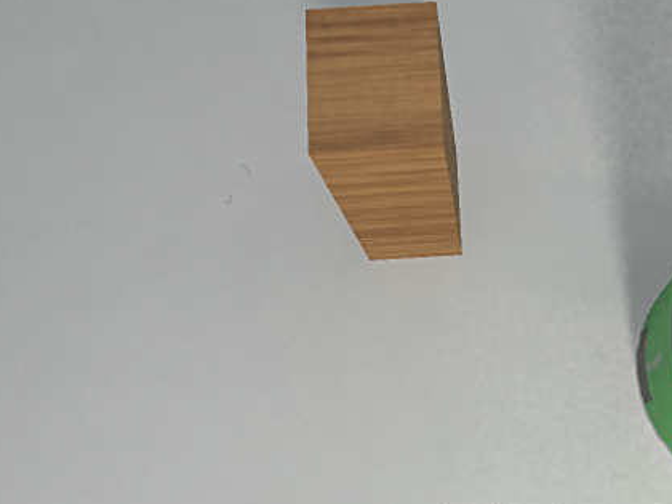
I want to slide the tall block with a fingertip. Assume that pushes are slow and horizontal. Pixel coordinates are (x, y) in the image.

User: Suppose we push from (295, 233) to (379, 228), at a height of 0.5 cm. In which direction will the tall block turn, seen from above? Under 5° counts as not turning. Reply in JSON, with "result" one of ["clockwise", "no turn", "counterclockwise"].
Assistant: {"result": "counterclockwise"}
